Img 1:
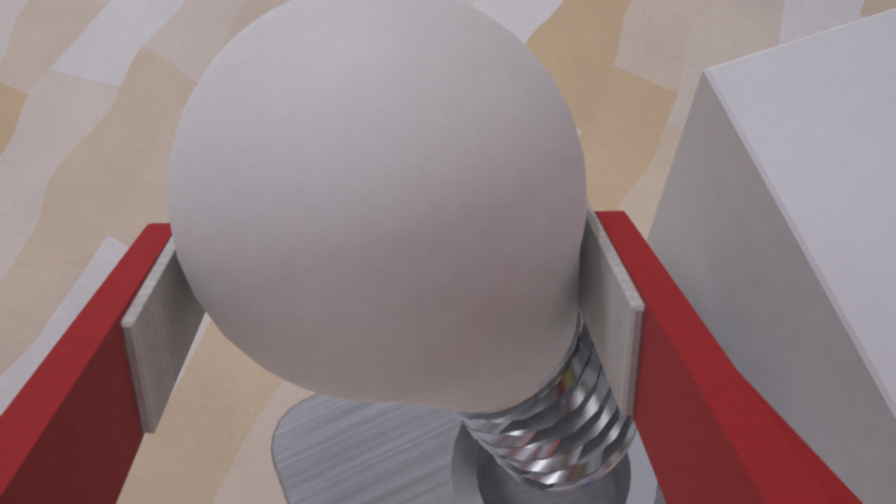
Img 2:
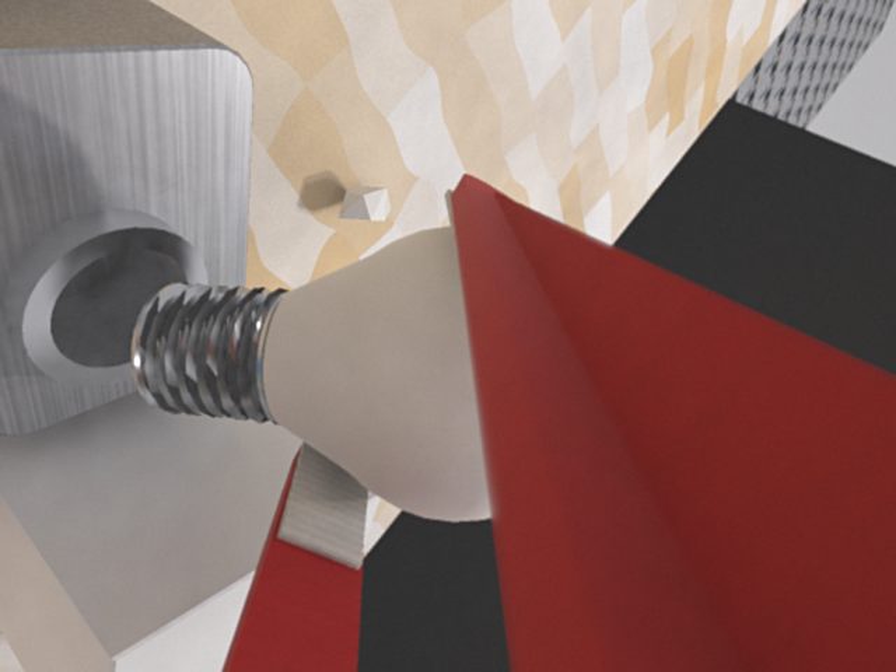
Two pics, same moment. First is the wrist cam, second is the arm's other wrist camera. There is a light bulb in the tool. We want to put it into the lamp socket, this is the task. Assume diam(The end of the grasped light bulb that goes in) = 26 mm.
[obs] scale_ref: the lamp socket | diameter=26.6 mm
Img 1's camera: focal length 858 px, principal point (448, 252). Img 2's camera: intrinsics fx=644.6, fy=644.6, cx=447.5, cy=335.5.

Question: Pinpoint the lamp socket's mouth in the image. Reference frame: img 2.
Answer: (124, 310)
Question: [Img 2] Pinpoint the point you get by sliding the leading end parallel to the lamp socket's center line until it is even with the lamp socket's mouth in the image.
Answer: (147, 323)
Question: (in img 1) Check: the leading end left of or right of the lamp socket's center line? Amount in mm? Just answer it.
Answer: 2.8 mm right
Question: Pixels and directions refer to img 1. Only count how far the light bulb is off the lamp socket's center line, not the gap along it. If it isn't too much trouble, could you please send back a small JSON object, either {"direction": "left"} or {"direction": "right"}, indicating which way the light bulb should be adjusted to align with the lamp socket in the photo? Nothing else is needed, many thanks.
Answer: {"direction": "left"}
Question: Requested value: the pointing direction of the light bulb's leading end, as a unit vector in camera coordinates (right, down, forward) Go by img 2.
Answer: [-0.98, -0.07, 0.19]
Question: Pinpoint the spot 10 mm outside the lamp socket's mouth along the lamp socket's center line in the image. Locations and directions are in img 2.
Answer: (152, 337)
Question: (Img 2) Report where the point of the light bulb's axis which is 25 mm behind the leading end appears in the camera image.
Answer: (290, 357)
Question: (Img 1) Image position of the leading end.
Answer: (570, 423)
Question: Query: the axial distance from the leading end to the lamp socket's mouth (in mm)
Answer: 8.8
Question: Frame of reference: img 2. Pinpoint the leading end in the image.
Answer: (171, 347)
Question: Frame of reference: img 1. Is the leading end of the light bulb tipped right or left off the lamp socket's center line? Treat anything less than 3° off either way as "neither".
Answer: Right
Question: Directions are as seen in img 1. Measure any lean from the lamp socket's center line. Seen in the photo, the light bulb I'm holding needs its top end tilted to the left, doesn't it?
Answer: No
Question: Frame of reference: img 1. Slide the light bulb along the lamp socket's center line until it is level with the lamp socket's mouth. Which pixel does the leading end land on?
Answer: (567, 434)
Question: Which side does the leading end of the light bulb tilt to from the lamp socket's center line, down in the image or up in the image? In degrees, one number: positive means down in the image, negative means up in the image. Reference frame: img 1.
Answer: 19
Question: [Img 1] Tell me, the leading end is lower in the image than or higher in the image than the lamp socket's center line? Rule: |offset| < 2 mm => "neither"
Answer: Higher
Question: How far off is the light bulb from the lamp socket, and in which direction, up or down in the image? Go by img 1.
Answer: 5.8 mm up
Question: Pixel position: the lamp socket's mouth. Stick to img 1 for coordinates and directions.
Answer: (553, 469)
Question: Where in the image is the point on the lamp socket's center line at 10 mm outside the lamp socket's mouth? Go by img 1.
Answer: (555, 458)
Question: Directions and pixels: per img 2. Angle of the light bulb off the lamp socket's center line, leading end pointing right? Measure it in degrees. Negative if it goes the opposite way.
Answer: -34
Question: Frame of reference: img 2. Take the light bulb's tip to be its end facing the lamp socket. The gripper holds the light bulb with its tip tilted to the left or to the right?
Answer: The tip is tilted to the left.
